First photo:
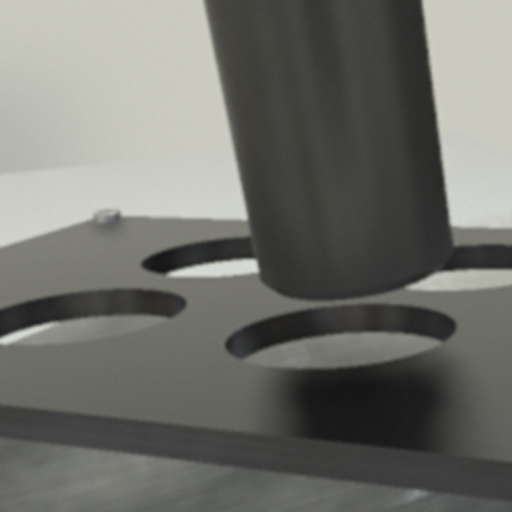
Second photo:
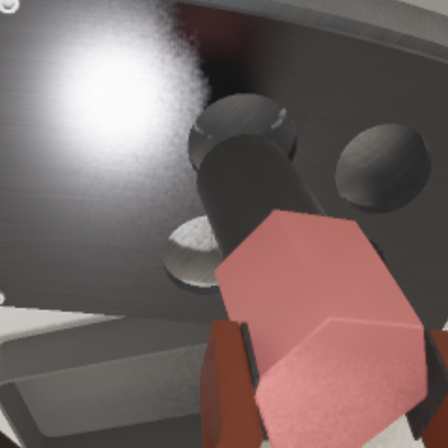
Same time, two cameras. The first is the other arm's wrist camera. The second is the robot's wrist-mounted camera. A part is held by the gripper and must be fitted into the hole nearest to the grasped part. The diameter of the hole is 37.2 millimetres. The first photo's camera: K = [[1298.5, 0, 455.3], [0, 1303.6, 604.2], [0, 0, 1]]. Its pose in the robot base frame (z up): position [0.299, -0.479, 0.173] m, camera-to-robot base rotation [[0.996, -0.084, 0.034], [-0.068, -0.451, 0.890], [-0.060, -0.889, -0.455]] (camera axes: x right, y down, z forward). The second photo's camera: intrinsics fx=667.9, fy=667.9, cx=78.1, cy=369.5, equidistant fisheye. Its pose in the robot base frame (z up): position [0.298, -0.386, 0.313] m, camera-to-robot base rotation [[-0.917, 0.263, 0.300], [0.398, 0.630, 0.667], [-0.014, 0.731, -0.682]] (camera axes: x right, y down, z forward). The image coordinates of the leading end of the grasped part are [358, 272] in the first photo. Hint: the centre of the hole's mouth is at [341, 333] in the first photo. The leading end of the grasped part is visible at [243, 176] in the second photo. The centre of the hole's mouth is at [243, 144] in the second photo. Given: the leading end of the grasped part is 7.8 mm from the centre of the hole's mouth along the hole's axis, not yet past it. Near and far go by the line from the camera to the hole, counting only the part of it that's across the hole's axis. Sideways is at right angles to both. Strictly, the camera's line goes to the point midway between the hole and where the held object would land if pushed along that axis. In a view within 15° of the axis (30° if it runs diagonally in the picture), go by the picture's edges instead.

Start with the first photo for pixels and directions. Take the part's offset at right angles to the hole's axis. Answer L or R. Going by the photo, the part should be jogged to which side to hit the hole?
L
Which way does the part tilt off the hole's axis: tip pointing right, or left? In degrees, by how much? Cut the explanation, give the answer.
4° right
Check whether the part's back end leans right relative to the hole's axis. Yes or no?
No
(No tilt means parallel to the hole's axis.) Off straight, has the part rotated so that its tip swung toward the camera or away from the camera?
Away from the camera
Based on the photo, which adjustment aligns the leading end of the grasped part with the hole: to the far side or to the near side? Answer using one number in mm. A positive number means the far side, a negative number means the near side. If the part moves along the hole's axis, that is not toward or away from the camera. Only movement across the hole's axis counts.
-7
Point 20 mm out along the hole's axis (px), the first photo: [328, 204]
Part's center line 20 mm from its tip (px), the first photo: [337, 144]
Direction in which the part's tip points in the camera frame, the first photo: [0.12, 0.85, 0.50]
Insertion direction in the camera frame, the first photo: [0.06, 0.89, 0.45]
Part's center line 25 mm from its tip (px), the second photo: [262, 213]
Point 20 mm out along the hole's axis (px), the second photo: [255, 175]
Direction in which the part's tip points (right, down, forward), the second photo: [-0.03, -0.68, 0.74]
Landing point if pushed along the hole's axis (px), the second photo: [238, 164]
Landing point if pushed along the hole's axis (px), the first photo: [363, 320]
